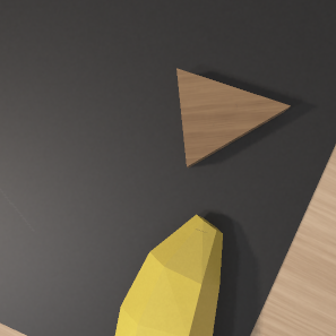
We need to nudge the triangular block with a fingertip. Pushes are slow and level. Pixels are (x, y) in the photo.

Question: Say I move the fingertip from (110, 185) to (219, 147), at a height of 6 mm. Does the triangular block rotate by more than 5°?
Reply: Yes.
